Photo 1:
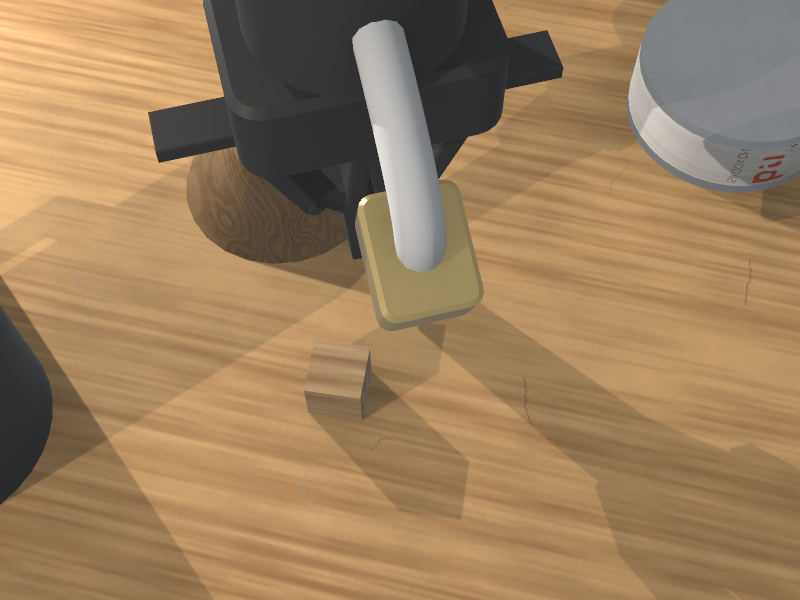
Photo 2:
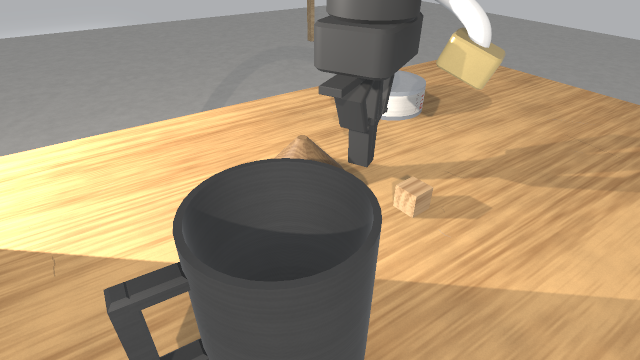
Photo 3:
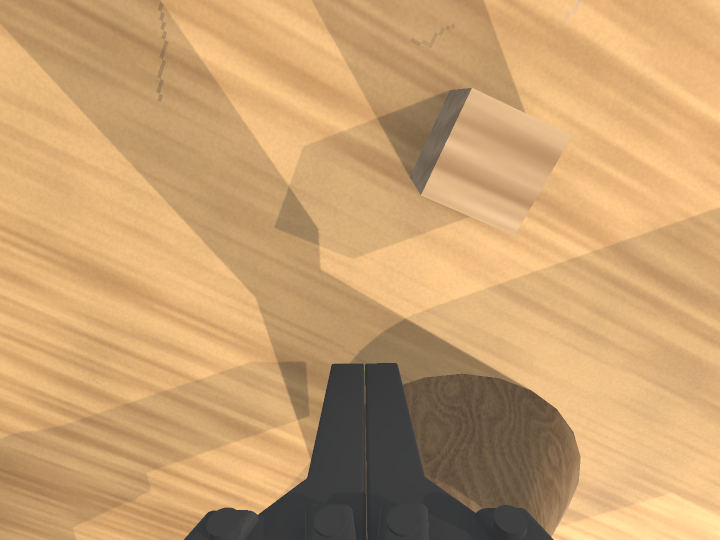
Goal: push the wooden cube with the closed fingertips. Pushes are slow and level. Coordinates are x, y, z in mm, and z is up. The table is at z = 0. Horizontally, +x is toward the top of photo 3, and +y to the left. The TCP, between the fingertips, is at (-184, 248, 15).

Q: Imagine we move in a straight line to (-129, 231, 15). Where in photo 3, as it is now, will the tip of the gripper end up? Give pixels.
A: (450, 168)

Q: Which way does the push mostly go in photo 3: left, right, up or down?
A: up

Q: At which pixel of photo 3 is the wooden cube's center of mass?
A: (480, 159)

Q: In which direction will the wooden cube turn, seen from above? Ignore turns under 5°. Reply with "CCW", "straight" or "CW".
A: CW

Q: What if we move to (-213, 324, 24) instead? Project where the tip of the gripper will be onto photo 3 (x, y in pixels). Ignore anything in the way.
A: (62, 513)

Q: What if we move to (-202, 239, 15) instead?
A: (399, 453)

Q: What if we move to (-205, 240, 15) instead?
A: (392, 463)

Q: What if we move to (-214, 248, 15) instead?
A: (364, 487)

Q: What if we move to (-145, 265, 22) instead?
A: (278, 257)

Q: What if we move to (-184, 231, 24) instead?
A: (440, 419)
